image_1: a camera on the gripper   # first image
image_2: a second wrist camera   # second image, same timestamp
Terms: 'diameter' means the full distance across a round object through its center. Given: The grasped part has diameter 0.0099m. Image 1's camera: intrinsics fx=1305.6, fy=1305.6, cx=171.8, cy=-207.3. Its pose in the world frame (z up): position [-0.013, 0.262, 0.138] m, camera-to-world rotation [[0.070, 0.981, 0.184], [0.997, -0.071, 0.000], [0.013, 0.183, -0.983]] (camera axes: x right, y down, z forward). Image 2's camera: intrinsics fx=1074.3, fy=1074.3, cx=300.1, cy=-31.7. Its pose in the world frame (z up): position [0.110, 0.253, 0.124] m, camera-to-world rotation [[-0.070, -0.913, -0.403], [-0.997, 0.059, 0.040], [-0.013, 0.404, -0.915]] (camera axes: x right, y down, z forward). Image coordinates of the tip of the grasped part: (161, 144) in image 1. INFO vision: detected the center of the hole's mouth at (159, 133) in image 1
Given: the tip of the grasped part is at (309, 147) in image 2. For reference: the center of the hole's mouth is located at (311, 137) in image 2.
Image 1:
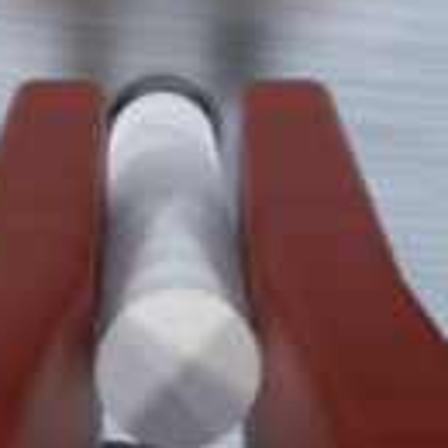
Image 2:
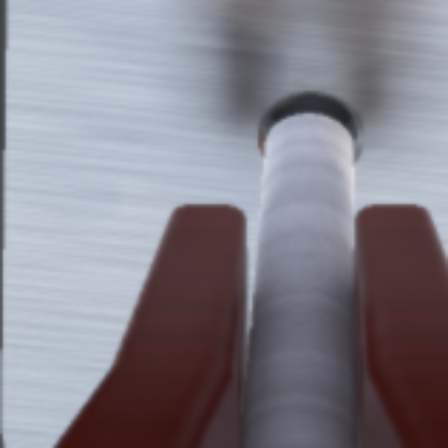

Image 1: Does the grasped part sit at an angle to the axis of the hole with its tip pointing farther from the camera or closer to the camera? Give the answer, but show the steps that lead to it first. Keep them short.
Tip at (161, 144)
30 mm back along its center line: (170, 264)
If it were straight, that would be at (163, 326)
The difference has a component of 59.2 px closer to the camera
At about 12.44 px/mm, that's 59.2 / 12.44 = 4.8 mm
Its tail end leans asin(4.8 / 30) = 9° that way, so its tip points farther from the camera
Answer: farther
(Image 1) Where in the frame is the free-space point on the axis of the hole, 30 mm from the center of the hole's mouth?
(161, 309)
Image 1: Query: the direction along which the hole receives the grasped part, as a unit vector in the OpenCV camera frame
[-0.01, -0.18, 0.98]
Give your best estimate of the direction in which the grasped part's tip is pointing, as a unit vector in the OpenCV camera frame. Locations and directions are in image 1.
[-0.03, -0.02, 1.00]
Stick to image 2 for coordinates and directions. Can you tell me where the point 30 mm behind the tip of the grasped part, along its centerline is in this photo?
(301, 376)
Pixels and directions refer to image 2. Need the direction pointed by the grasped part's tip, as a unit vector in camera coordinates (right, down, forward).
[0.03, -0.54, 0.84]
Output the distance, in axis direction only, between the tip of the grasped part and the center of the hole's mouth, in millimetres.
2.1 mm
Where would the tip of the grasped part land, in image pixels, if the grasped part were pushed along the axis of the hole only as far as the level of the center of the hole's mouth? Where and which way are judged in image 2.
(309, 137)
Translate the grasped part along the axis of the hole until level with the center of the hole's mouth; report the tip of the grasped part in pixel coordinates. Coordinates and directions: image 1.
(161, 134)
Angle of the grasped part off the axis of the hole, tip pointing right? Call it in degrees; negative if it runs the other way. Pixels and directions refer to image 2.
+1
